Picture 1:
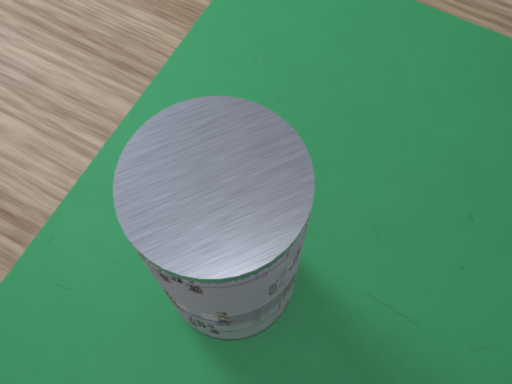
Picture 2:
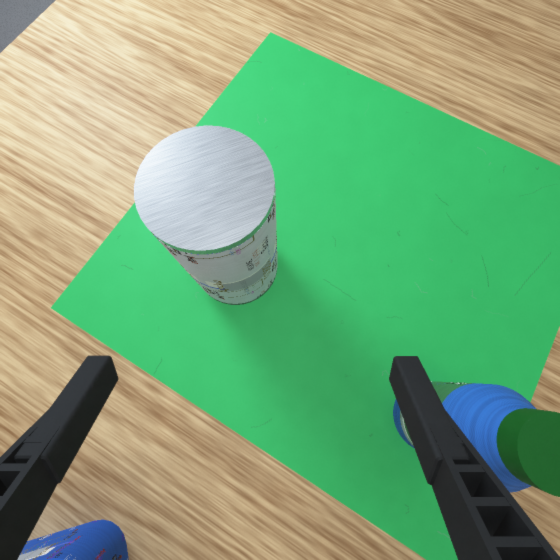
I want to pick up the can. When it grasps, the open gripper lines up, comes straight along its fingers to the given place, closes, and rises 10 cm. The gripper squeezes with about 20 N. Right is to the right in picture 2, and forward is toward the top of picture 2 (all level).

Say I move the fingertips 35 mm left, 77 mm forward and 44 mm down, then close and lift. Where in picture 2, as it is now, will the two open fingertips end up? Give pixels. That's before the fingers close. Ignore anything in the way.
(107, 223) and (287, 223)

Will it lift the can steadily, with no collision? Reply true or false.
true
